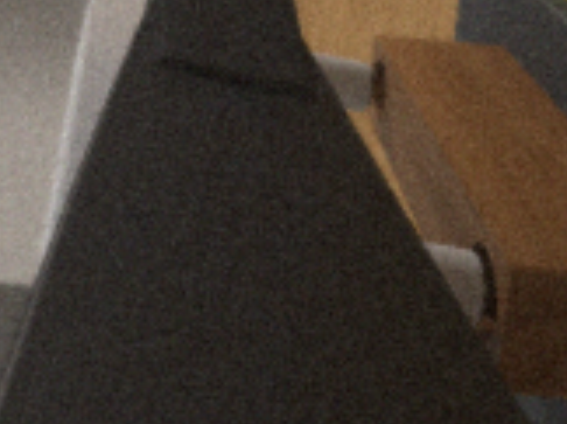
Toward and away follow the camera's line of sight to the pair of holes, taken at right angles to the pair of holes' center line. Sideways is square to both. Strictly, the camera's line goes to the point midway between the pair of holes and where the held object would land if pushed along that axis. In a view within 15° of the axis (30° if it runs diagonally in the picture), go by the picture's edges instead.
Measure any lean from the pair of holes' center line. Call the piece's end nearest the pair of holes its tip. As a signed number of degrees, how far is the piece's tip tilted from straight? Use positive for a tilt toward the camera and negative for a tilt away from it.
-4°

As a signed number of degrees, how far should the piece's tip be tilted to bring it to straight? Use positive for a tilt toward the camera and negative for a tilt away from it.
+4°

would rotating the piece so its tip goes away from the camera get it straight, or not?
no

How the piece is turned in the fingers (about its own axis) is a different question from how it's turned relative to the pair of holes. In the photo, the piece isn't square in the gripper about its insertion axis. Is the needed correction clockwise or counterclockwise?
Clockwise

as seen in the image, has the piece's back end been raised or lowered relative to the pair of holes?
it's been raised.

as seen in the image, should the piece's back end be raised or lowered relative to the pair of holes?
it should be lowered.

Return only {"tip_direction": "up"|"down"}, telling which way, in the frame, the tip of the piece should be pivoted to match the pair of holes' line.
{"tip_direction": "up"}
